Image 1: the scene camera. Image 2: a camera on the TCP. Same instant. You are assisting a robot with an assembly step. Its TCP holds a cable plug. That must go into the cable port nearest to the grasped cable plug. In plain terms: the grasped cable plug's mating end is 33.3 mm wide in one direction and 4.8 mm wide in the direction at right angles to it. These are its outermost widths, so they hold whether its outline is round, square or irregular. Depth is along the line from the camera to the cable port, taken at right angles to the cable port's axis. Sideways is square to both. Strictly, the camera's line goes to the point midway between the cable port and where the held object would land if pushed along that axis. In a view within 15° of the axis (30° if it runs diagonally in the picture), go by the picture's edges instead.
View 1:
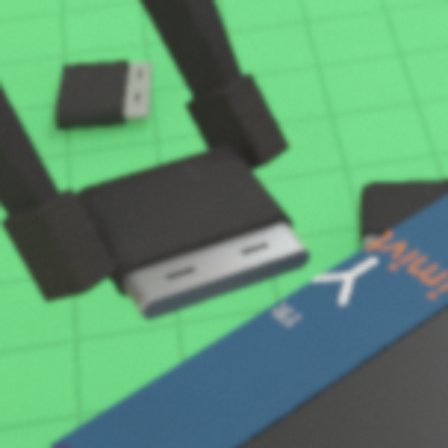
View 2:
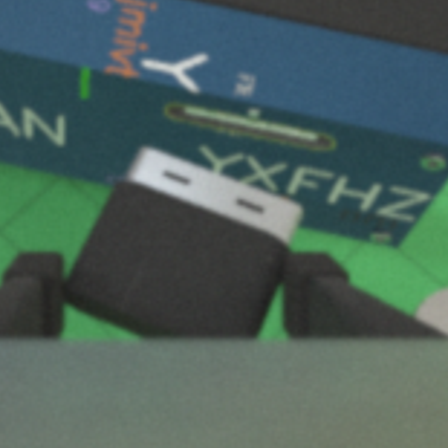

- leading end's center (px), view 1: (228, 284)
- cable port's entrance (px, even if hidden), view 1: (264, 348)
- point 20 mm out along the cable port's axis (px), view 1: (195, 291)
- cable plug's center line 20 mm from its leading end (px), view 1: (182, 222)
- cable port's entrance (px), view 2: (249, 127)
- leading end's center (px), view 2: (220, 180)
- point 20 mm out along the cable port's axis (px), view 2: (233, 215)
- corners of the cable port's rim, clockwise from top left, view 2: (169, 102), (333, 138), (327, 150), (167, 116)
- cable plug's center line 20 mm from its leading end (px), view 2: (179, 269)
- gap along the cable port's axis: 14.7 mm
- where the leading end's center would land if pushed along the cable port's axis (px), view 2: (232, 116)
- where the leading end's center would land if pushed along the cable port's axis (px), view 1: (279, 326)
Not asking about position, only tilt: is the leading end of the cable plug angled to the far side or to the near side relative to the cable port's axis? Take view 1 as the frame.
near side
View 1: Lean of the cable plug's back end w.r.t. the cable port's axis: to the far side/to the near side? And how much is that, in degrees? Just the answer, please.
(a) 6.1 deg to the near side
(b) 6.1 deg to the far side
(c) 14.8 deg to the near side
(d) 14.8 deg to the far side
b
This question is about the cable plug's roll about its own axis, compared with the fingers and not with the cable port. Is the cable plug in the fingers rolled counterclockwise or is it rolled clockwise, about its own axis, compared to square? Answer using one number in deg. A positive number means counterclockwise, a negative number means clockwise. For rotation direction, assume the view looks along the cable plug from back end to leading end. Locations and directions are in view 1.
-0.4
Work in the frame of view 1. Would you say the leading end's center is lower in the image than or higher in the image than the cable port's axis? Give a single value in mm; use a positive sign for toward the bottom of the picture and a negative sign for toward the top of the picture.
-4.6
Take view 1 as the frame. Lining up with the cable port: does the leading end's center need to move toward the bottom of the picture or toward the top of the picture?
down
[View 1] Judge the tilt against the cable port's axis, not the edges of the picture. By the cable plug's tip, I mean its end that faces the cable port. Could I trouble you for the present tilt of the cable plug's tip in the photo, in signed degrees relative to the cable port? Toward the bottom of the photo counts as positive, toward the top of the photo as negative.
+10.7°
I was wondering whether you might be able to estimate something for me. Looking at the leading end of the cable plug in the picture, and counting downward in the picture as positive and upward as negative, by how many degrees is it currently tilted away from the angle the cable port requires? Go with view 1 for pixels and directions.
+10.7°
